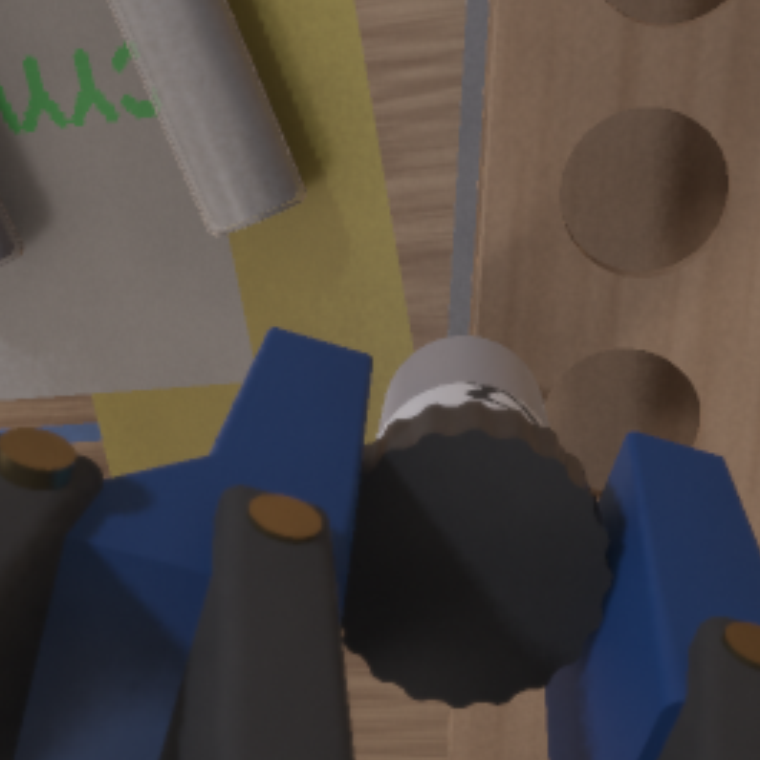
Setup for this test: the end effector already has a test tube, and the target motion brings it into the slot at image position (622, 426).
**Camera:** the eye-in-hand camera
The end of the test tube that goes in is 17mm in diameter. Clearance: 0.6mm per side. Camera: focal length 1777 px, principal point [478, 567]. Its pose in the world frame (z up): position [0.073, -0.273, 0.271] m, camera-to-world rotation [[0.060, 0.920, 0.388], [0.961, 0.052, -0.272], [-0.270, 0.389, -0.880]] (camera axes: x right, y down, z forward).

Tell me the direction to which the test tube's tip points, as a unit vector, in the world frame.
[0.12, -0.29, -0.95]

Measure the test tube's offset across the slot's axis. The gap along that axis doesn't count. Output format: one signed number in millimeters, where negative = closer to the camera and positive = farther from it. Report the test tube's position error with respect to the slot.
-6.6

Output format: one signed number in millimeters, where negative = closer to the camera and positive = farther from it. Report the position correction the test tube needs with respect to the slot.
6.6

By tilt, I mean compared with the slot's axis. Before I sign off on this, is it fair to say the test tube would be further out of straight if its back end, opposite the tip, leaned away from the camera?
No

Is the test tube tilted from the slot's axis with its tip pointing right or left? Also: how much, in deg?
left, 1 deg

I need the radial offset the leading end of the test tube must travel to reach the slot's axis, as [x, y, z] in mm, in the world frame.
[5.6, 16.6, -4.9]

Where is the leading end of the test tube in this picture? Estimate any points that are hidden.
[463, 414]

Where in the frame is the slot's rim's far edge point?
[629, 500]

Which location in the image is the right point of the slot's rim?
[703, 416]

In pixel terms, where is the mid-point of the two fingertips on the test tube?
[461, 506]

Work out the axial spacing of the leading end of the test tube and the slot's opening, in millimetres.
8.5 mm

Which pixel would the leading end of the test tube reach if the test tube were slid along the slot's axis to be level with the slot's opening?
[464, 387]

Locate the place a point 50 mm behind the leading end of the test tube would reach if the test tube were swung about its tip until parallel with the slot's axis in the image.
[462, 626]
